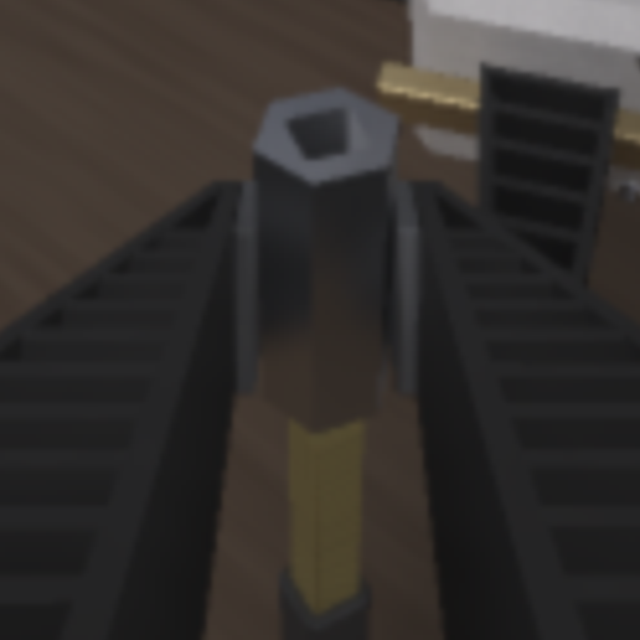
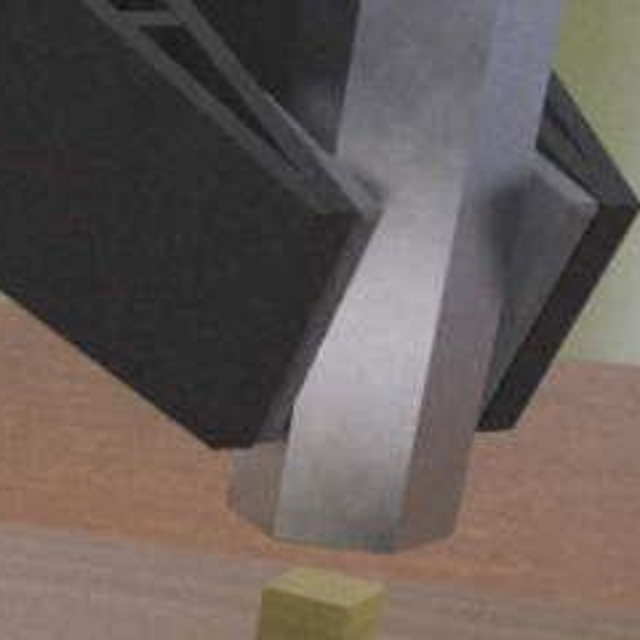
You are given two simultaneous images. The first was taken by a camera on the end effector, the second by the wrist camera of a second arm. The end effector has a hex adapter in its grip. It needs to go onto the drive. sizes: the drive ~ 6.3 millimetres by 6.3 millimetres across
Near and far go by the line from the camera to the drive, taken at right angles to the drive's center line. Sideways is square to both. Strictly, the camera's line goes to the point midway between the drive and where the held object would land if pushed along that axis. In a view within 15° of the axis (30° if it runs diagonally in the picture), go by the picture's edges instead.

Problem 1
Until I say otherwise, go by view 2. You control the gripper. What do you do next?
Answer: Roll the hex adapter 10° counterclockwise, as seen from its top. Then push it straight on.
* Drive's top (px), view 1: (326, 410)
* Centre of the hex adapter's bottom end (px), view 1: (325, 381)
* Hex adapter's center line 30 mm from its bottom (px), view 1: (327, 169)
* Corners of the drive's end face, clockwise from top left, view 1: (287, 401), (336, 379), (365, 418), (315, 442)
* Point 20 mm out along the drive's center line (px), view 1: (327, 279)
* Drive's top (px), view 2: (324, 585)
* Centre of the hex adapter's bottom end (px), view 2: (336, 522)
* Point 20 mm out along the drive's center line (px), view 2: (376, 293)
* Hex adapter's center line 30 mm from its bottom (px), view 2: (421, 52)
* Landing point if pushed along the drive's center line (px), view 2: (325, 586)
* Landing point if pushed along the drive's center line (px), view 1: (325, 409)
